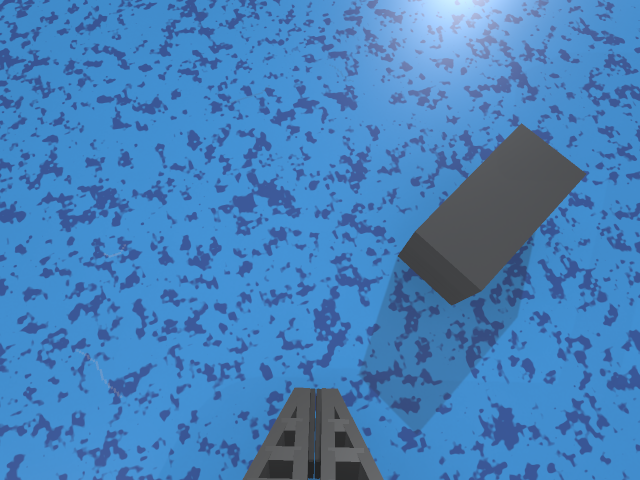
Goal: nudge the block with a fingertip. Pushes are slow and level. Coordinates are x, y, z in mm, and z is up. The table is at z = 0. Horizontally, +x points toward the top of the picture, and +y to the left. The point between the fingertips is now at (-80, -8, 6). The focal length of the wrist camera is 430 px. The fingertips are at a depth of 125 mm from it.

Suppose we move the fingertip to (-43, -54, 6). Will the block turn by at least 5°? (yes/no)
yes

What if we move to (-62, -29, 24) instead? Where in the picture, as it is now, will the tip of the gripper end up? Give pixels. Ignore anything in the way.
(392, 329)

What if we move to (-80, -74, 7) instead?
(543, 397)
